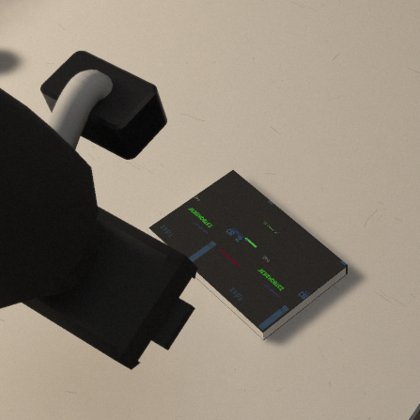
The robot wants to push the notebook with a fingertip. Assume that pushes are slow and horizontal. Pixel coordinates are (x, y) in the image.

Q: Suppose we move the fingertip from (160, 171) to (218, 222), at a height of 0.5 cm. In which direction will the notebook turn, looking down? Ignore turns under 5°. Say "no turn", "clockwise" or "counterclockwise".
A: no turn
